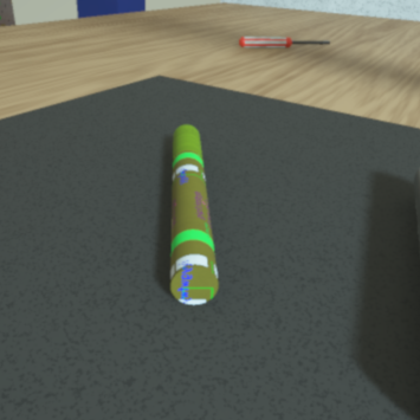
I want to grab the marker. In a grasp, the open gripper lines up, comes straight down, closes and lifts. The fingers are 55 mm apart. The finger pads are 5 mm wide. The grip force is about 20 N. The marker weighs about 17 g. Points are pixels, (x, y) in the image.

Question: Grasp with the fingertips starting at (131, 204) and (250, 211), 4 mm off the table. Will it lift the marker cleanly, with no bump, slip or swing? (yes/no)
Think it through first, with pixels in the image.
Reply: Way in: clear.
The fingers overlap it by 12 mm from their tips.
Width at the pads: 16 mm
Once gripped, the pads press on it about 5° from head-on.
Weight: about 17 g
Center of mass: (189, 189), 10 mm horizontally from the middle of where it's gripped
The pads can hold that.
Answer: yes
